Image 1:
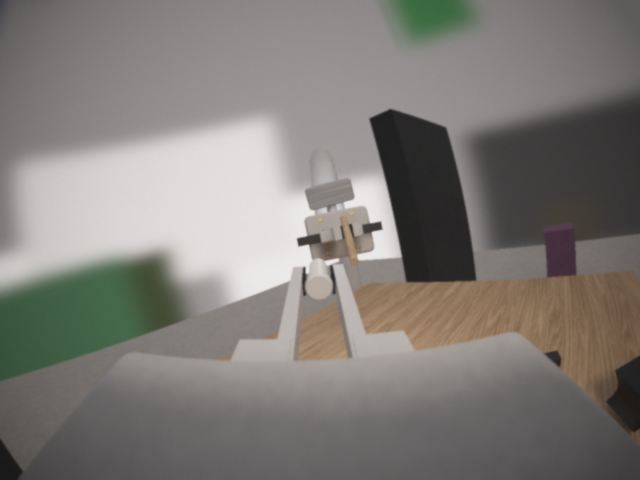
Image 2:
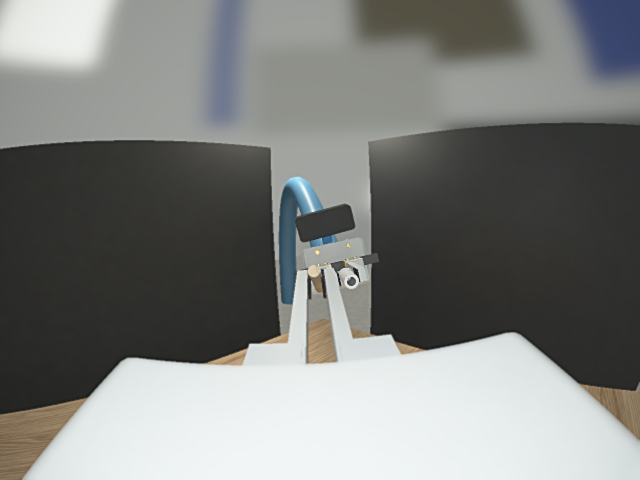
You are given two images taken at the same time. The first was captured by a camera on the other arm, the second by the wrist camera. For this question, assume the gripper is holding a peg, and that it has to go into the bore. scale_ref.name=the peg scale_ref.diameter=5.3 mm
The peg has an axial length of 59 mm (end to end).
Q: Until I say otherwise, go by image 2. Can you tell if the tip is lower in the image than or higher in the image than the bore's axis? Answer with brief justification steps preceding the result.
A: Tip at (319, 288), bore at (351, 281)
Gap along the axis ≈ 4.2 mm
Pushed straight in, it lands at (319, 287)
Its miss has a component of 5.8 px toward the bottom of the picture
Scale that way ≈ 1.5 px/mm
Offset = 5.8 / 1.5 = 3.9 mm
Final answer: lower

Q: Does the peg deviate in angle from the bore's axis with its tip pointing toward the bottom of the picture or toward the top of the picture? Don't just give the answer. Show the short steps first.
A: Tip at (319, 288)
50 mm back along its center line: (315, 274)
If it were straight, that would be at (322, 305)
The difference has a component of 30.2 px toward the top of the picture
At about 2.11 px/mm, that's 30.2 / 2.11 = 14.3 mm
Its rear end leans asin(14.3 / 50) = 17° that way, so its tip points toward the bottom of the picture
Final answer: down

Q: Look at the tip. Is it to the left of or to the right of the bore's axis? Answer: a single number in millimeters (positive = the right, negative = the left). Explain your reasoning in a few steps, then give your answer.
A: Tip at (319, 288), bore at (351, 281)
Gap along the axis ≈ 4.2 mm
Pushed straight in, it lands at (319, 287)
Its miss has a component of 31.9 px to the left
Scale that way ≈ 1.52 px/mm
Offset = 31.9 / 1.52 = 21.0 mm
Final answer: -21.0

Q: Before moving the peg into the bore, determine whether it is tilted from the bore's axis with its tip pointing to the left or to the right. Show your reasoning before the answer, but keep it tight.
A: Tip at (319, 288)
50 mm back along its center line: (315, 274)
If it were straight, that would be at (322, 305)
The difference has a component of 6.9 px to the left
At about 2.15 px/mm, that's 6.9 / 2.15 = 3.2 mm
Its rear end leans asin(3.2 / 50) = 4° that way, so its tip points to the right
Final answer: right
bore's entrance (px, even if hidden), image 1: (317, 267)
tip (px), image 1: (354, 261)
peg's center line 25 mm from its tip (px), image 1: (349, 240)
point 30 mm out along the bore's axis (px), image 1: (317, 253)
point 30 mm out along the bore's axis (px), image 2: (358, 288)
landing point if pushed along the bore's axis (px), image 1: (355, 263)

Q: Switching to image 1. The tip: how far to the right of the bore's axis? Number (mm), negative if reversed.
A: 21.0

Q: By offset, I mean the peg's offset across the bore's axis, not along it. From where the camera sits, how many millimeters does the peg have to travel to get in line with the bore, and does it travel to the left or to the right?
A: 21.0 mm, to the left

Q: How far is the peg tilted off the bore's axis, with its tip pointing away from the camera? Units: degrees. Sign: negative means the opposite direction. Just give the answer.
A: 17

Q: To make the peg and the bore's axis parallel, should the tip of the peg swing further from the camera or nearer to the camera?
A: nearer
